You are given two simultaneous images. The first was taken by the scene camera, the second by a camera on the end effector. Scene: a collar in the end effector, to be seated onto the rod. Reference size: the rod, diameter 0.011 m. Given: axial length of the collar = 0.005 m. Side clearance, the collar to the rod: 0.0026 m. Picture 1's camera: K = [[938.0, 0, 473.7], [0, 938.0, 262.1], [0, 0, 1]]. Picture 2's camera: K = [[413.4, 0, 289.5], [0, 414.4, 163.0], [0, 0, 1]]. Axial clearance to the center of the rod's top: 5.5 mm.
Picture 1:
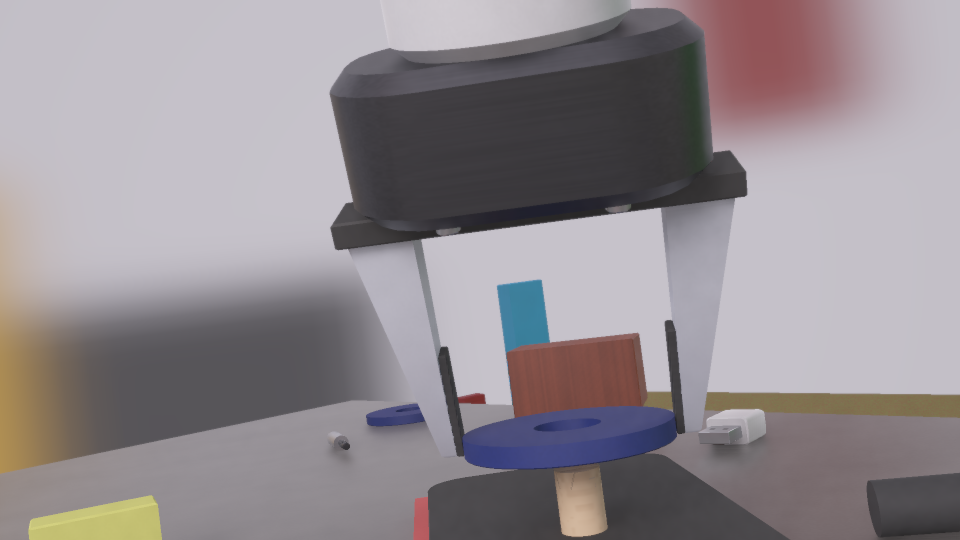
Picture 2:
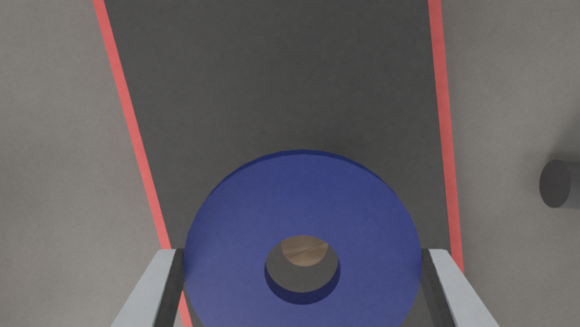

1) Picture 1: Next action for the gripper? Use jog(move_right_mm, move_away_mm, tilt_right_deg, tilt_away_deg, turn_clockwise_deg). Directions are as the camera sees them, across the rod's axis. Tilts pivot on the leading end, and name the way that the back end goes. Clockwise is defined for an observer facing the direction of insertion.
jog(0.8, 0.9, 0, 0, 0)
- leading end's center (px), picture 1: (569, 445)
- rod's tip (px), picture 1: (576, 467)
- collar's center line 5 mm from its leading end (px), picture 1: (567, 424)
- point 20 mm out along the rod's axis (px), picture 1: (565, 384)
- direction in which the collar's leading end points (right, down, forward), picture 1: [0.12, 0.99, -0.03]
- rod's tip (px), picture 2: (304, 245)
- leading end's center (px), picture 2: (301, 259)
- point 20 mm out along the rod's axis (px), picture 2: (307, 291)
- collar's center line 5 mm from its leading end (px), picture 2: (302, 270)
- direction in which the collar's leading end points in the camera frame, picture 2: [0.00, -0.24, 0.97]
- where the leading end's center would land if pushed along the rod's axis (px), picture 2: (301, 248)
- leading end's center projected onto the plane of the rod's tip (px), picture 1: (573, 468)

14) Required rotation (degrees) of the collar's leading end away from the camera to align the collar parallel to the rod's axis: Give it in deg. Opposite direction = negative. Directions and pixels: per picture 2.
0
